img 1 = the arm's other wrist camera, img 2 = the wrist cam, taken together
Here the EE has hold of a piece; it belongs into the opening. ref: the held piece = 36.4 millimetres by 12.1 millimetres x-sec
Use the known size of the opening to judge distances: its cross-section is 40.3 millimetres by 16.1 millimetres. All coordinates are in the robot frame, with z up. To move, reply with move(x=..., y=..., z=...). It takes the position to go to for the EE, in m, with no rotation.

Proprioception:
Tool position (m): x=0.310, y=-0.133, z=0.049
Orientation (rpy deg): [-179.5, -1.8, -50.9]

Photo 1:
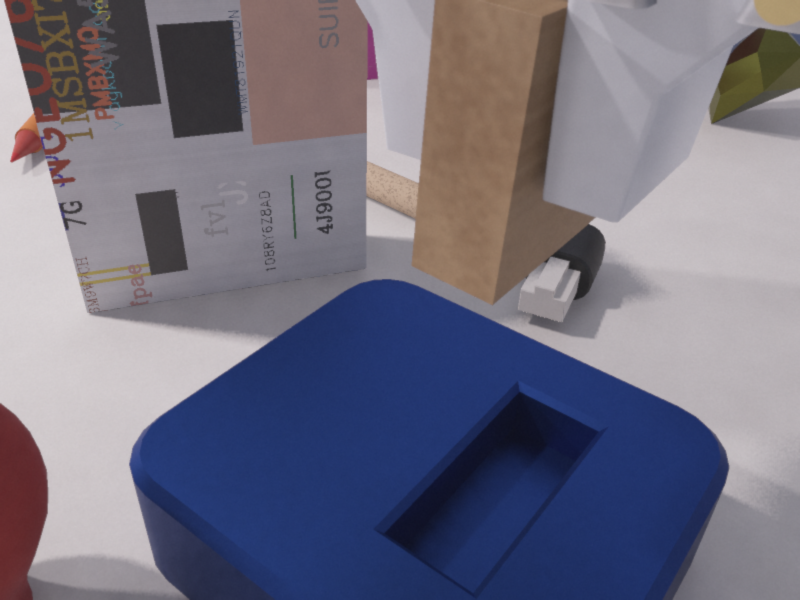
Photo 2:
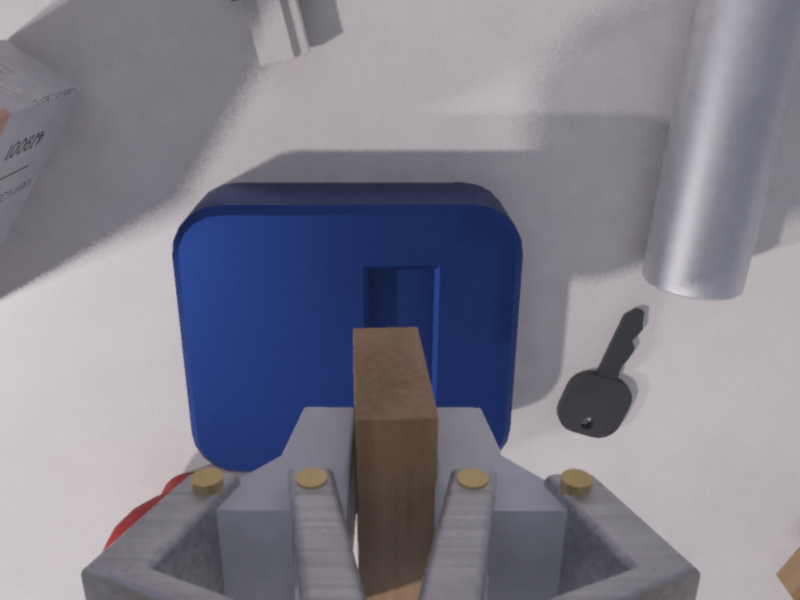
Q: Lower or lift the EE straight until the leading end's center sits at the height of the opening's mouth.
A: move(x=0.310, y=-0.133, z=0.007)

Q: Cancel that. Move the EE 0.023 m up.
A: move(x=0.310, y=-0.133, z=0.072)
